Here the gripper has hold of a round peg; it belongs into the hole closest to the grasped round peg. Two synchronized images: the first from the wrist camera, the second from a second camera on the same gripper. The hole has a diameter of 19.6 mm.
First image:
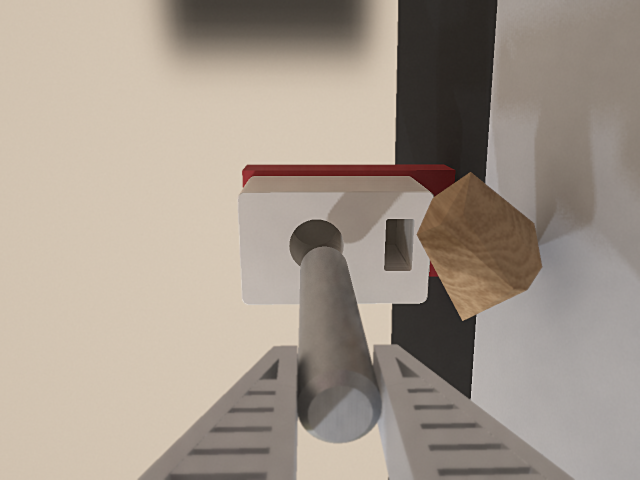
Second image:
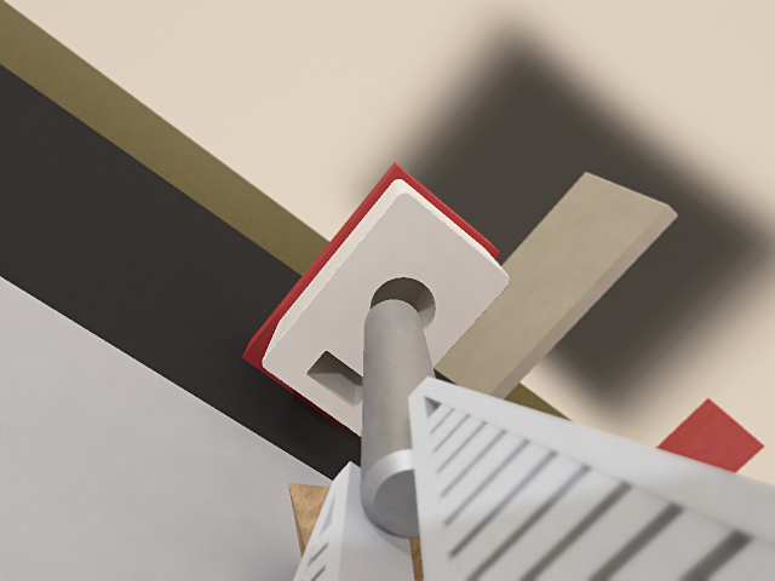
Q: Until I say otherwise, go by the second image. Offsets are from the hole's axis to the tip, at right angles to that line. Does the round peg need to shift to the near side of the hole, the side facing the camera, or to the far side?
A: far
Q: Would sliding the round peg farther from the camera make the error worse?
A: No
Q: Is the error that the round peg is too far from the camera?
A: No
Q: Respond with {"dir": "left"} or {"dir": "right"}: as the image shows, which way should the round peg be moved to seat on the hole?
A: {"dir": "right"}
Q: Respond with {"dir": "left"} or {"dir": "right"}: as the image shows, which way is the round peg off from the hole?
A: {"dir": "left"}
